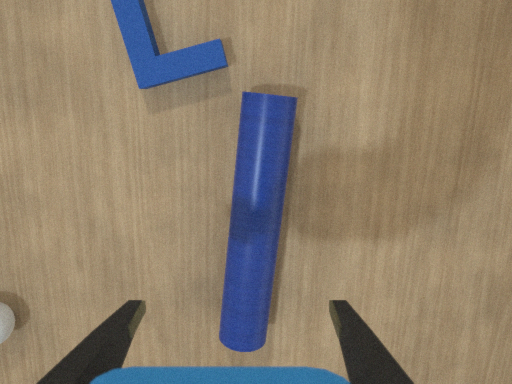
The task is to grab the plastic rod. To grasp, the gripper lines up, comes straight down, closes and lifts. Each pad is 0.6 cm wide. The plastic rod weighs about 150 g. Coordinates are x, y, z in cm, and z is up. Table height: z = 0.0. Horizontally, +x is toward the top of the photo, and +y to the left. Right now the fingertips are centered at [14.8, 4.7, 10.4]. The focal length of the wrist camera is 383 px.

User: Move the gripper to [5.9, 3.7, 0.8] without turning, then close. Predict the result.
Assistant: The fingers miss it, and close on air.
